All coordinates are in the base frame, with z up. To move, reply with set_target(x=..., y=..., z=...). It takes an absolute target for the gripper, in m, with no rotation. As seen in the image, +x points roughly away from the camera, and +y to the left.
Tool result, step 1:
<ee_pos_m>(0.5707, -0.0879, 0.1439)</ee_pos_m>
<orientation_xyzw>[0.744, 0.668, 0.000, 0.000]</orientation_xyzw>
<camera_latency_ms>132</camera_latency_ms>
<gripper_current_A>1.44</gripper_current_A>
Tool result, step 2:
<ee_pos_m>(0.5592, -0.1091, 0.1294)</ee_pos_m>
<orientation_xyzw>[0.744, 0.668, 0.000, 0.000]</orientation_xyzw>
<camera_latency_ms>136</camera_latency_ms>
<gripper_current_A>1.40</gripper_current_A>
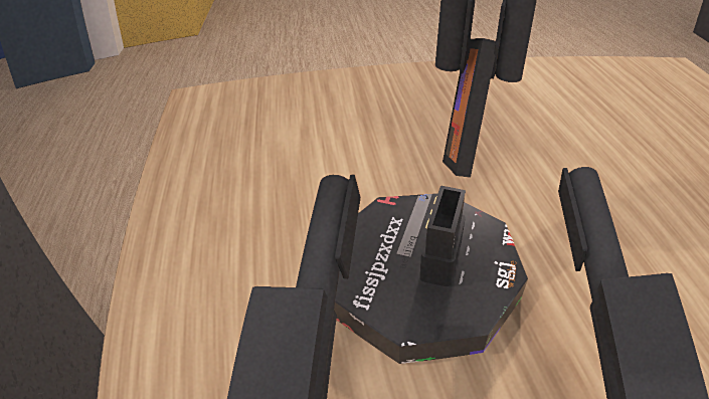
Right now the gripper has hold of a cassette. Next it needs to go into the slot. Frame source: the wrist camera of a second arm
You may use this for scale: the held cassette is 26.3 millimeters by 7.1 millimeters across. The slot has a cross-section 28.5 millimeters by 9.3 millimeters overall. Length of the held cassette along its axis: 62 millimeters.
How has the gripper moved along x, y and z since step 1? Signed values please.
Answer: (-0.0115, -0.0212, -0.0145)
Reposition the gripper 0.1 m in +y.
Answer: set_target(x=0.5592, y=-0.0091, z=0.1294)
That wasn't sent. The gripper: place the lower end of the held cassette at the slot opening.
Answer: set_target(x=0.5580, y=-0.1072, z=0.1047)
